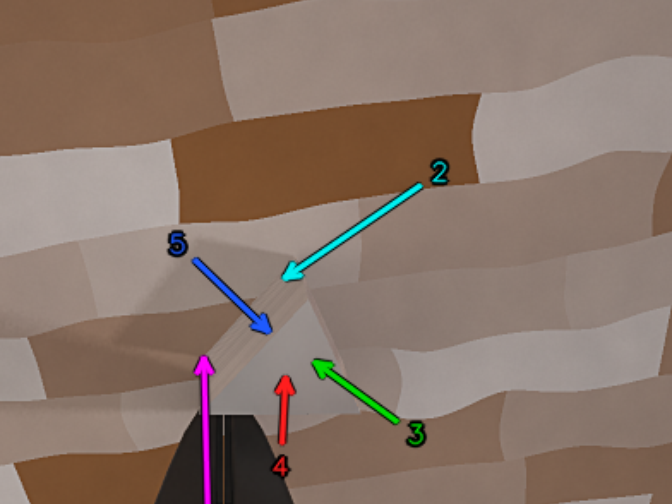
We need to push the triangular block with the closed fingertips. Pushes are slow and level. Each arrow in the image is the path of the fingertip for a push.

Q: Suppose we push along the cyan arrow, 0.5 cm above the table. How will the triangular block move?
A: It slides, and turns counterclockwise by about 40° (seen from above).
